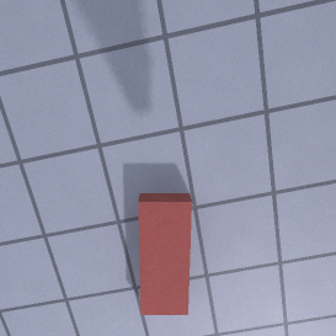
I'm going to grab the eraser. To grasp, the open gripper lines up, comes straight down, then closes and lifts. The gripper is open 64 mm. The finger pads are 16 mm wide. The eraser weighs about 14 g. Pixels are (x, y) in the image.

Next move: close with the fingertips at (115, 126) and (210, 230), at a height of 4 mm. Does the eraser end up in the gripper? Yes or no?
No
